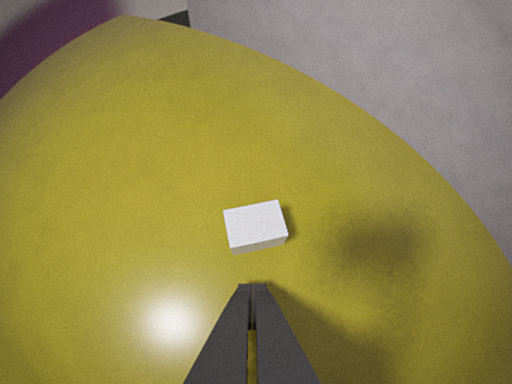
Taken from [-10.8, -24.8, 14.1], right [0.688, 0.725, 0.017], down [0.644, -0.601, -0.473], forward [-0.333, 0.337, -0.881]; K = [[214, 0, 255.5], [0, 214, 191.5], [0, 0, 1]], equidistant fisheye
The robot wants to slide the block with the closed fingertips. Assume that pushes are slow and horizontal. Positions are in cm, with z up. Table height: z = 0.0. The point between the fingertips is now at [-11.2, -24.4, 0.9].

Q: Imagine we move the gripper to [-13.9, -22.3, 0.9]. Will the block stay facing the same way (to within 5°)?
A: No.
